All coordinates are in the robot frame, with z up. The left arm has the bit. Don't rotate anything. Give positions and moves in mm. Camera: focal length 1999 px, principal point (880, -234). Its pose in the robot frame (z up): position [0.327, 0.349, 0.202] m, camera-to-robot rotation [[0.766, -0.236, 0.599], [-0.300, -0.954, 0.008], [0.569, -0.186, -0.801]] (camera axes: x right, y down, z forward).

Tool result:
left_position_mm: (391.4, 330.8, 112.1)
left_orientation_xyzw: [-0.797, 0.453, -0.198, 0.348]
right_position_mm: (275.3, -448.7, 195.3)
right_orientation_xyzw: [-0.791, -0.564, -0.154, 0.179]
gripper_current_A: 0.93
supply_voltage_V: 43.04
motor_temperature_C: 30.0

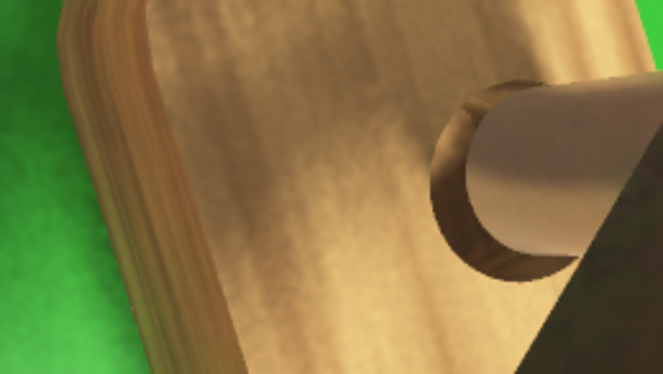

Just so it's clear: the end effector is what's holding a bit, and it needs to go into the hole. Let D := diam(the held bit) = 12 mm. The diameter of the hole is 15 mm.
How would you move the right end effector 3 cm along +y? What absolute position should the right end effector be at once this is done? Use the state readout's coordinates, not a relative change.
(275.3, -418.7, 195.3)
